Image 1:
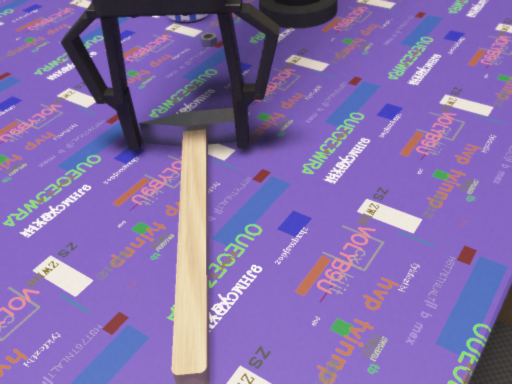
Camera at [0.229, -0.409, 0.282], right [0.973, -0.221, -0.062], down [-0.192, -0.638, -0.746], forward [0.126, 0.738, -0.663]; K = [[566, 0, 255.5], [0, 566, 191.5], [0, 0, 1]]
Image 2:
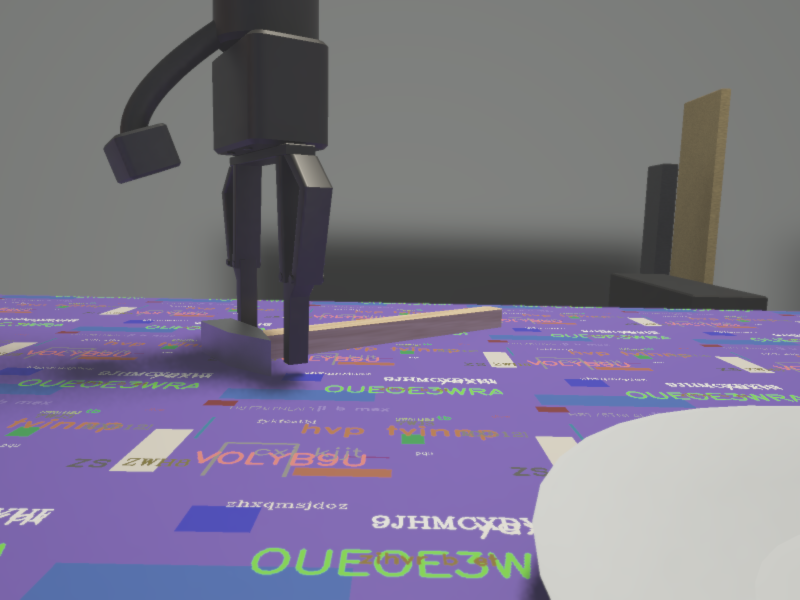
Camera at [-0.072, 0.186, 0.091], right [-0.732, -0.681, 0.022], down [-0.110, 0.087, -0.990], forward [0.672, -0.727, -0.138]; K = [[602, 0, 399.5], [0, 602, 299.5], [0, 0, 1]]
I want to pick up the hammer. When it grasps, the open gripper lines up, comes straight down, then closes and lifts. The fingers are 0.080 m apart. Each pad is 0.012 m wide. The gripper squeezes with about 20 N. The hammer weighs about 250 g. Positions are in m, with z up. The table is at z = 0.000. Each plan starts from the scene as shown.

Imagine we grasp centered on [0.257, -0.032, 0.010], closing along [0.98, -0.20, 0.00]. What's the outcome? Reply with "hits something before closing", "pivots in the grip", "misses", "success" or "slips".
success

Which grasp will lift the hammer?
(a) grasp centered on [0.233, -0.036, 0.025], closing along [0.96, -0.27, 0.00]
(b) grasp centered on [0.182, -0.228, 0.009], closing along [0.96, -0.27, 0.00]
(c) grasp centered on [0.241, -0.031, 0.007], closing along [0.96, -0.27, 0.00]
(c)

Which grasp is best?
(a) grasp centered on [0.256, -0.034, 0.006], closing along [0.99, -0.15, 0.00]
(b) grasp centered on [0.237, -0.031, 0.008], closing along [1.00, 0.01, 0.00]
(a)

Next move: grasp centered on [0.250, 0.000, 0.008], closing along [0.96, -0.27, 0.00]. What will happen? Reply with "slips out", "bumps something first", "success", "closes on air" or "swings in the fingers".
slips out
